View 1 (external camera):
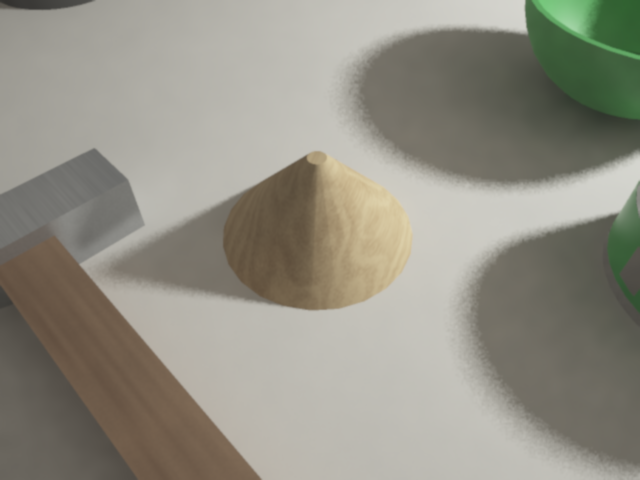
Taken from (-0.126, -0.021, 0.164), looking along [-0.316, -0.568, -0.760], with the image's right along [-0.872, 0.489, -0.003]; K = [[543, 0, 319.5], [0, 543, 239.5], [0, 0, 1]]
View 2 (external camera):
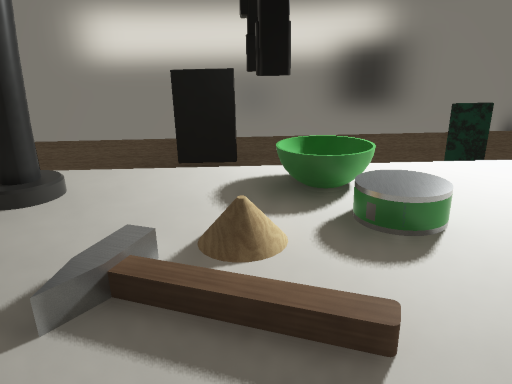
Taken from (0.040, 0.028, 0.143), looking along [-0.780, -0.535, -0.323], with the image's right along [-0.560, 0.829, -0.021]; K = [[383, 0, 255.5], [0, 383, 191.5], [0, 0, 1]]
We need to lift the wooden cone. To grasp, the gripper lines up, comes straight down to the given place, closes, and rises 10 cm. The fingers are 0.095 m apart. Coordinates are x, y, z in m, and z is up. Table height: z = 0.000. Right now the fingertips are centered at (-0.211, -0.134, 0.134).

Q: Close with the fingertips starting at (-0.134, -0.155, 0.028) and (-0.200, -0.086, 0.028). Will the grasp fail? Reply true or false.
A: true
